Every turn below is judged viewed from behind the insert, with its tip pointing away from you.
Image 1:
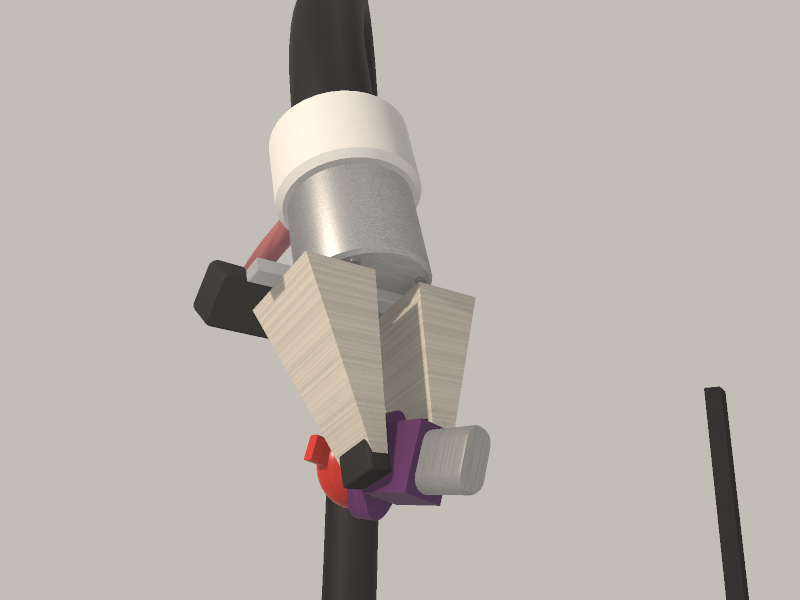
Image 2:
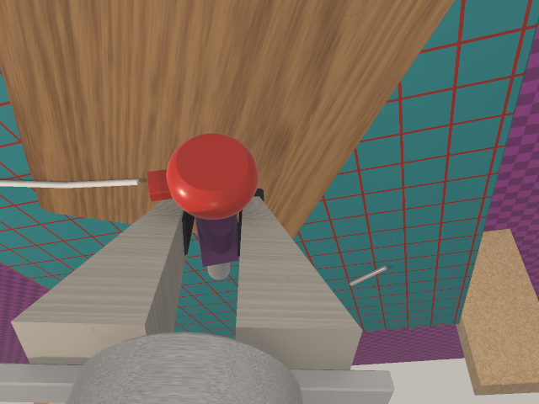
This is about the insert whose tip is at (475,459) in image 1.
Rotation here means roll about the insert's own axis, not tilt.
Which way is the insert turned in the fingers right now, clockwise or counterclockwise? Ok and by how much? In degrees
Counterclockwise, 13°
